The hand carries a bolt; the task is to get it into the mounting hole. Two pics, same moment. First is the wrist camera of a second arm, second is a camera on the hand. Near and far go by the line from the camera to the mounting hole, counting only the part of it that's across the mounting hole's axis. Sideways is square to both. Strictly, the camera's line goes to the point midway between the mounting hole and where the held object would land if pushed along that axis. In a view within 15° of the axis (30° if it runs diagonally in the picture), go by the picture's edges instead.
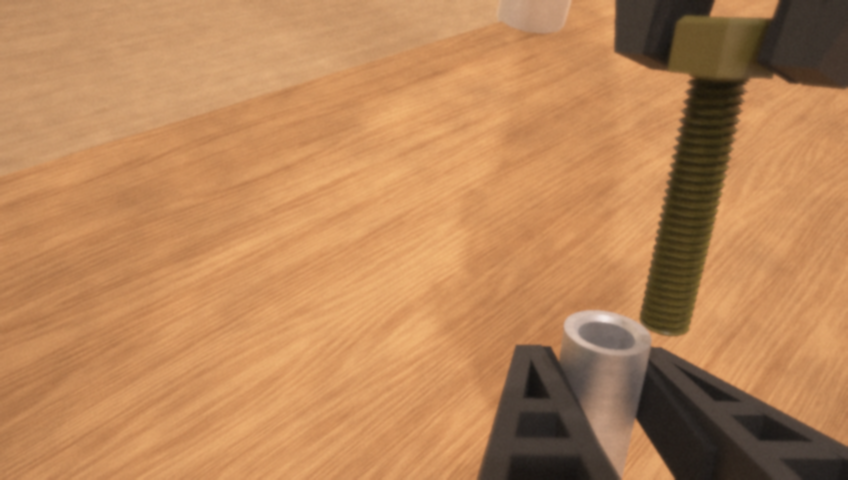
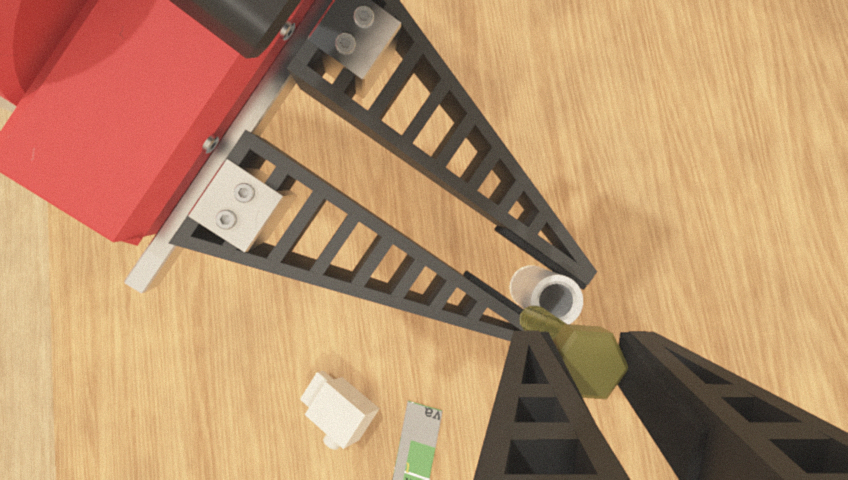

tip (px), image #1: [663, 324]
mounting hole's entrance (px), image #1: [607, 331]
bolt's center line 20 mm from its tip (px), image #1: [688, 210]
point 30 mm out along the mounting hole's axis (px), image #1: [637, 162]
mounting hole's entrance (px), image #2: [557, 301]
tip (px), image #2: [533, 319]
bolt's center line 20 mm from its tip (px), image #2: [553, 335]
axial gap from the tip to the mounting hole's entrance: 4 mm
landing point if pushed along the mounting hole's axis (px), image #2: [530, 316]
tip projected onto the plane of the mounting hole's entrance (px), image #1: [659, 343]

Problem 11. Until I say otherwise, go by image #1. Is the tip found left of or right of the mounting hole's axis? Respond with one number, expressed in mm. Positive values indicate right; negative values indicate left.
8

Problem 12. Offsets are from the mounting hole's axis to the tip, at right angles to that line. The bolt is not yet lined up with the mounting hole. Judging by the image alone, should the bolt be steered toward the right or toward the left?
Toward the left

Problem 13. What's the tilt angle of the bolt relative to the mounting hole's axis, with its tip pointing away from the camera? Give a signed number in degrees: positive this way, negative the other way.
0

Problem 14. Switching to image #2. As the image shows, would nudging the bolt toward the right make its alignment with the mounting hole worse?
No

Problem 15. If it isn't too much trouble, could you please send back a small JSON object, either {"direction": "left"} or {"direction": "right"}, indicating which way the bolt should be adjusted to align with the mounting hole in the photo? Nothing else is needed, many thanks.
{"direction": "right"}
